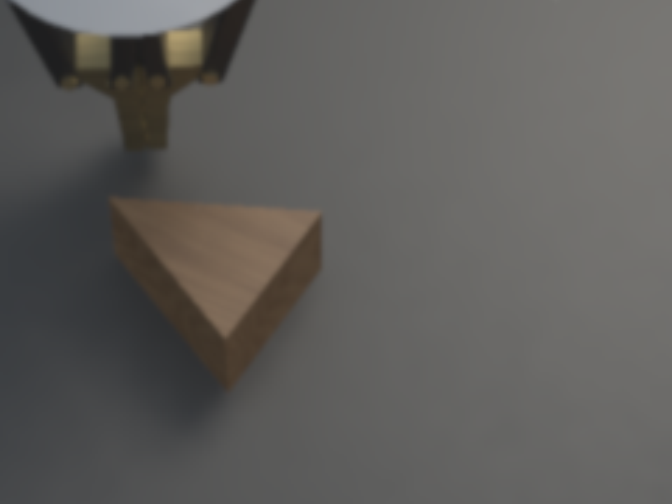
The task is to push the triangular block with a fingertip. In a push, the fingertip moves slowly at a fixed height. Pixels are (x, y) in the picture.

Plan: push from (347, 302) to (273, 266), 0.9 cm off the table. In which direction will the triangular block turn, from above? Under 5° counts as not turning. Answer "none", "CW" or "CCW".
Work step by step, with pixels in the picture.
In the picture, it goes mostly left.
The center of mass is at (220, 276). Projected to the push's height, it's at (220, 284).
The push's line passes above the center of mass.
Pushing left, above the center of mass, turns it counterclockwise.
Answer: CCW
